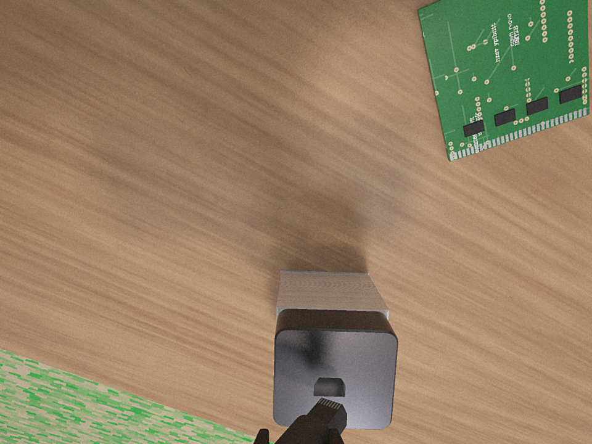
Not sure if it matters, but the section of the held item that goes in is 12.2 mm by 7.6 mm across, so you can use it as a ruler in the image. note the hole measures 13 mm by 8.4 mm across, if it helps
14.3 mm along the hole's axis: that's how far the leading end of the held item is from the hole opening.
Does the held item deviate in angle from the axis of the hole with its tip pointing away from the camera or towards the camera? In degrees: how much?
away, 7°
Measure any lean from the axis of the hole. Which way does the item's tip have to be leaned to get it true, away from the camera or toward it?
Toward
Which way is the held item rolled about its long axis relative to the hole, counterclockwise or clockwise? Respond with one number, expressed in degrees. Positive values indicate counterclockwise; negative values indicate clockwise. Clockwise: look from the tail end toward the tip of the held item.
2
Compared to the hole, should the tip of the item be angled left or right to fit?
Left.
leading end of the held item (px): (332, 410)
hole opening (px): (329, 387)
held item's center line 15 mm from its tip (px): (313, 433)
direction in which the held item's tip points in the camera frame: [0.50, -0.11, 0.86]
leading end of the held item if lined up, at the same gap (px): (332, 410)
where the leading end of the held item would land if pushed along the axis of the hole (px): (329, 386)
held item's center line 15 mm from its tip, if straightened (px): (335, 440)
